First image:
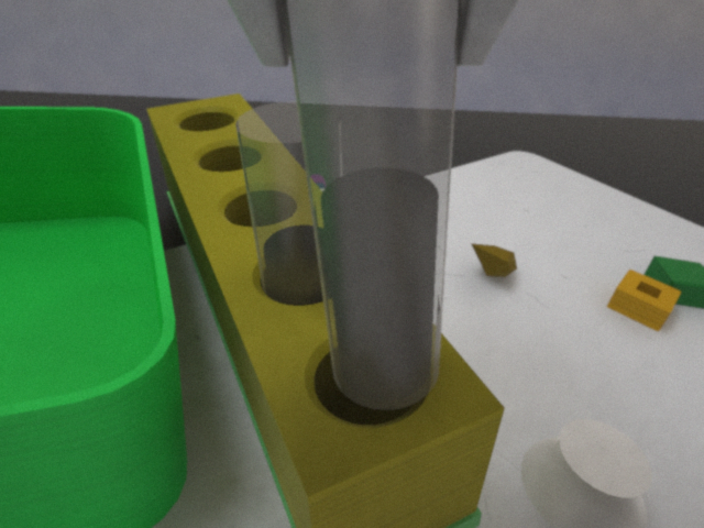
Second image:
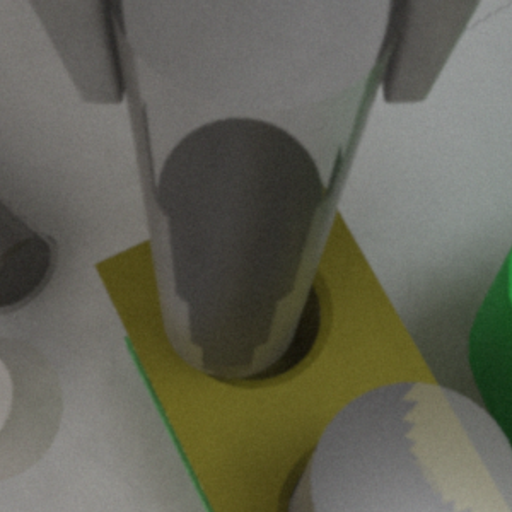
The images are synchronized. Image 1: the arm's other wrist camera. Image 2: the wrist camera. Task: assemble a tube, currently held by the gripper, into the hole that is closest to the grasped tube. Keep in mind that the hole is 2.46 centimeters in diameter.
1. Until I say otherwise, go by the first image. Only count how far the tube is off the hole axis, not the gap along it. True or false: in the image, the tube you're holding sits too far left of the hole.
False
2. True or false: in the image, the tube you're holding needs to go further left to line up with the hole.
True
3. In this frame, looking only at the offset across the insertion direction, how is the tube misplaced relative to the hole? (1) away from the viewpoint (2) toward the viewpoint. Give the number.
1
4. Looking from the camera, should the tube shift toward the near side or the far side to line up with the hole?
Near side
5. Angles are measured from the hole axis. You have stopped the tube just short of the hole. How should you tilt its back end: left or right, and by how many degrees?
Right, 3°
